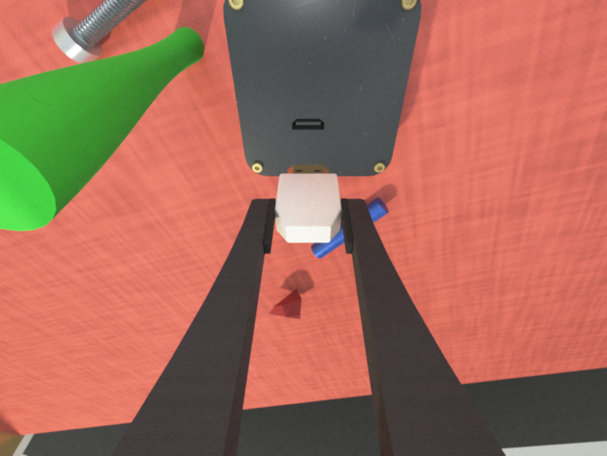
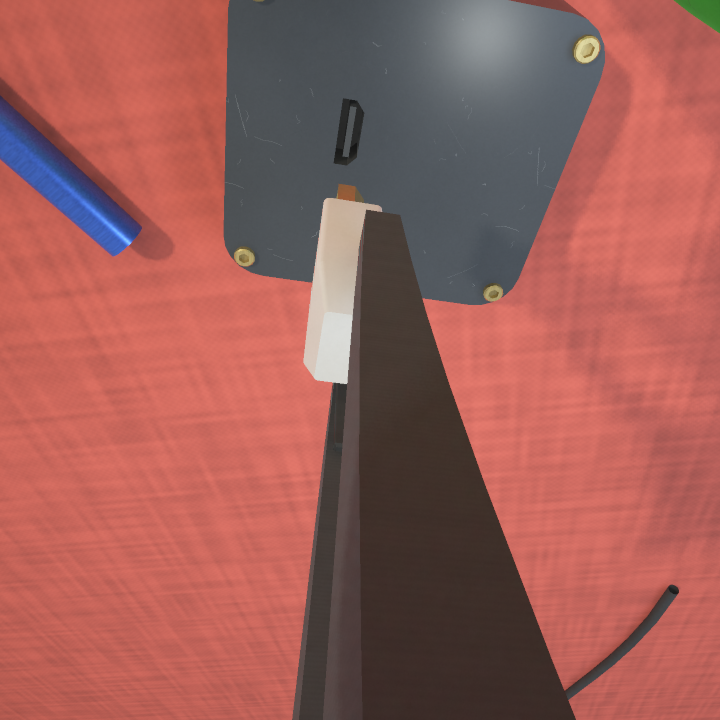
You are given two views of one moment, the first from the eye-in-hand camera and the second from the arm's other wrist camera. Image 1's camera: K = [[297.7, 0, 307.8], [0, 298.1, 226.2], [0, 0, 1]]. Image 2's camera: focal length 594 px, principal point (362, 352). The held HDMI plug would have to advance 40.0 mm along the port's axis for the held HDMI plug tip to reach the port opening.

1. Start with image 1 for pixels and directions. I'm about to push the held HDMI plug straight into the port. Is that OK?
Yes. It's lined up and straight, so slide it straight in.
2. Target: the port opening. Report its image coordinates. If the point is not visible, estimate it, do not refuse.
(308, 124)
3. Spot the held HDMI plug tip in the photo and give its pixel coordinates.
(308, 170)
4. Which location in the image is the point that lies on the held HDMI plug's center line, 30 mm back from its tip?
(308, 227)
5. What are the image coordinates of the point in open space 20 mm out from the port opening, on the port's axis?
(308, 144)
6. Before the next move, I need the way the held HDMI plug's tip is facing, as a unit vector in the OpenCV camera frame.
[0.00, -0.66, 0.76]
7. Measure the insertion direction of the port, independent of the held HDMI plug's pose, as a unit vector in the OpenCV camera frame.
[0.00, -0.66, 0.76]
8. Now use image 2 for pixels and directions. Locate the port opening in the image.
(349, 133)
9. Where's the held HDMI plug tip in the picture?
(346, 223)
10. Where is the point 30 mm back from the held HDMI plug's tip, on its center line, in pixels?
(341, 336)
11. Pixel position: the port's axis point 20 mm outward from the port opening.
(347, 172)
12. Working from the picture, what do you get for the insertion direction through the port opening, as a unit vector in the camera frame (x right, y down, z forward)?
[0.00, -0.66, 0.76]
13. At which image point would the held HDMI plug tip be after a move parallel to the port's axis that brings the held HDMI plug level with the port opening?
(349, 134)
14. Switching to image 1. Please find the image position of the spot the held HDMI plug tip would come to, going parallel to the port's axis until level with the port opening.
(308, 124)
